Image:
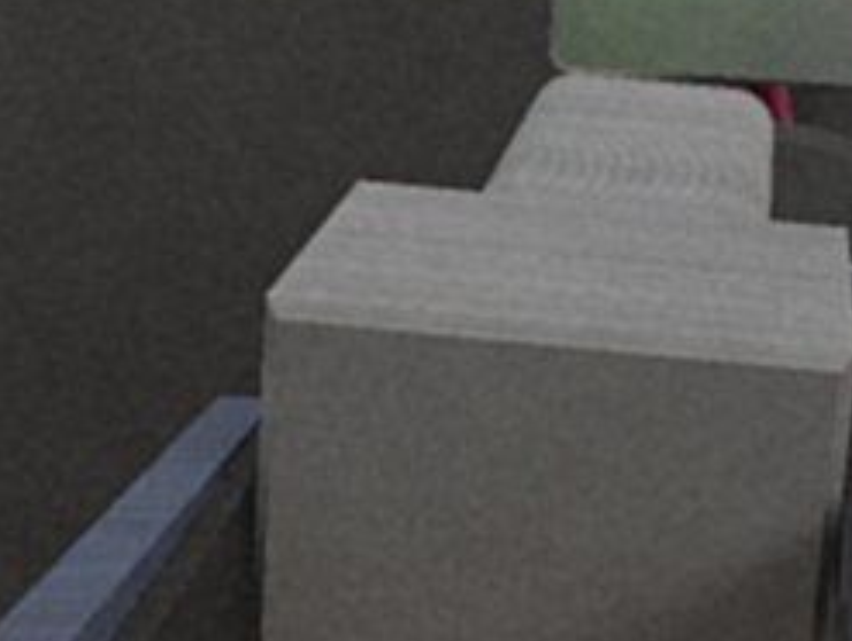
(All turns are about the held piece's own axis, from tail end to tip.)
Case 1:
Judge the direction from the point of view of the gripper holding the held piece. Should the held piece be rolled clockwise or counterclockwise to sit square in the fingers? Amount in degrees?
5° counterclockwise
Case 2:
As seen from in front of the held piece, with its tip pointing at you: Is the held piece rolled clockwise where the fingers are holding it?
no
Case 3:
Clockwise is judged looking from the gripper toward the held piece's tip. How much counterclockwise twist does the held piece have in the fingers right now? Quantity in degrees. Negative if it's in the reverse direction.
-5
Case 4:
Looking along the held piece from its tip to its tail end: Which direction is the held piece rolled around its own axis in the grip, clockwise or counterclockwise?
counterclockwise
